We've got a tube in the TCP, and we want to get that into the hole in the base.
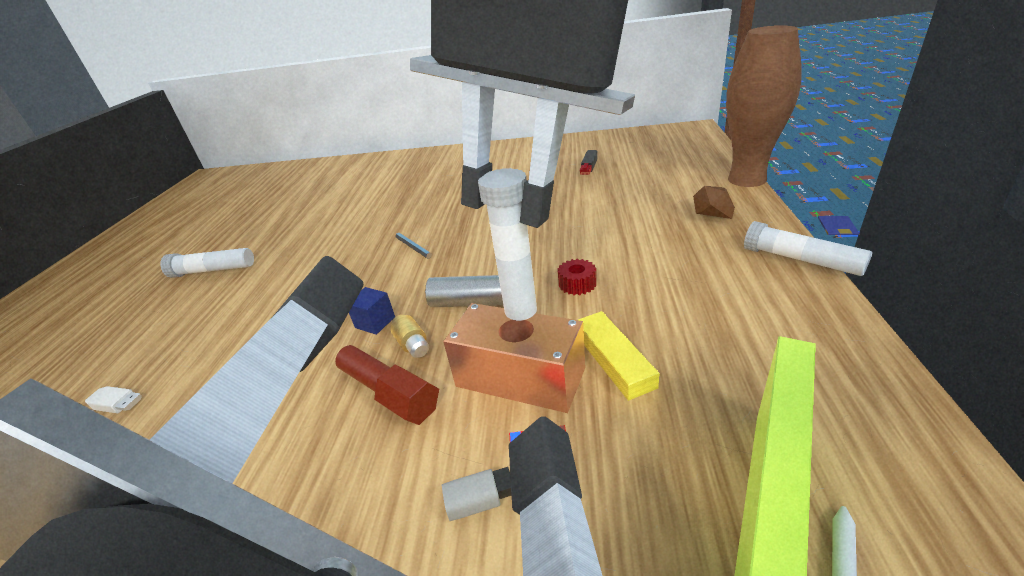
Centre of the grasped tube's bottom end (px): (520, 311)
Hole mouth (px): (516, 330)
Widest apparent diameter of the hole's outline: 35 px
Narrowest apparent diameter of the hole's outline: 23 px
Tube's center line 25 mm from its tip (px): (516, 277)
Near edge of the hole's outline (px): (517, 342)
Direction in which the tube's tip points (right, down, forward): [0.12, 0.81, 0.58]
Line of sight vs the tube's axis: 52 deg
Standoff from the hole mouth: 16.9 mm
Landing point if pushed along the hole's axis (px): (523, 332)
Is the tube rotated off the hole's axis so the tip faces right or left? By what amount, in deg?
0 deg
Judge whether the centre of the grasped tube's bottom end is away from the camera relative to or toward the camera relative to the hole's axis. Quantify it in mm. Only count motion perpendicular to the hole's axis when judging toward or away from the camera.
Toward, 2.9 mm
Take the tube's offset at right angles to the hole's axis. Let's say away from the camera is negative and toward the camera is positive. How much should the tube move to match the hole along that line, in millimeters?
-2.9 mm
